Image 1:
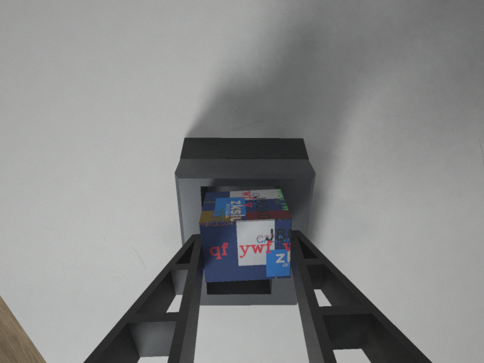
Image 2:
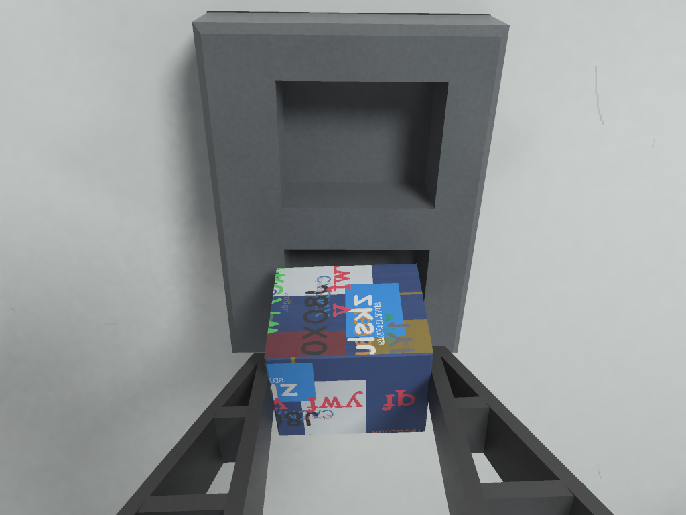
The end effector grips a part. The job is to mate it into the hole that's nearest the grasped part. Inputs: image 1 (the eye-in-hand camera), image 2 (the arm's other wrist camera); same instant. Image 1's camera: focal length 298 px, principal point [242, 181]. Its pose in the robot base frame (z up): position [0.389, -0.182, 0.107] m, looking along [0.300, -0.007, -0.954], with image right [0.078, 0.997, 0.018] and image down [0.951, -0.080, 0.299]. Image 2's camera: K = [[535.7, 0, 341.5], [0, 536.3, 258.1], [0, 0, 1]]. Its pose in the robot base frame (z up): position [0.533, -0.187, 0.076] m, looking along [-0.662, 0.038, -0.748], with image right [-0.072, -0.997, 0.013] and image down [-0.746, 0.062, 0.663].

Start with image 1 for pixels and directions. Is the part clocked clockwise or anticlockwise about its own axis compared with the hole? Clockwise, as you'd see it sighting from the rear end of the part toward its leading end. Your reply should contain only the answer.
anticlockwise
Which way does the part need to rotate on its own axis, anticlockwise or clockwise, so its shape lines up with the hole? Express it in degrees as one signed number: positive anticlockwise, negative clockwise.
-3
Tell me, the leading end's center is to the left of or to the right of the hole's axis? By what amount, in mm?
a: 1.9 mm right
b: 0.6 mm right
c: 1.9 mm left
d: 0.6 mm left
a
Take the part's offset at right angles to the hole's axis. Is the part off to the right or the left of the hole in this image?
The right
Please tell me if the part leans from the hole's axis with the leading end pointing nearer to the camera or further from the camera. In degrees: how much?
further, 7°
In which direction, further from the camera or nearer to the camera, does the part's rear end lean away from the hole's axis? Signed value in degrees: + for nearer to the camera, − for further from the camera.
7
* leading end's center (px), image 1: [244, 216]
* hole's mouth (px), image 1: [239, 213]
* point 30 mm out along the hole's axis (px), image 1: [240, 261]
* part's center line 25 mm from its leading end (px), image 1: [246, 249]
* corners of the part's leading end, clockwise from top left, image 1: [206, 192], [280, 188], [280, 239], [210, 242]
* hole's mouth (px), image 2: [355, 298]
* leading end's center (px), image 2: [348, 305]
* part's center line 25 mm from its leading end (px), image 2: [350, 392]
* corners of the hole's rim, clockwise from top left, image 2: [283, 249], [429, 250], [419, 341], [288, 341]
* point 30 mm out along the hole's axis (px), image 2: [361, 389]
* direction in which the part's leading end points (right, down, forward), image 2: [-0.01, -0.62, 0.78]
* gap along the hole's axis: 2.8 mm
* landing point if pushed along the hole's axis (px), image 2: [347, 298]
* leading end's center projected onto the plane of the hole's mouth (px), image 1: [244, 213]
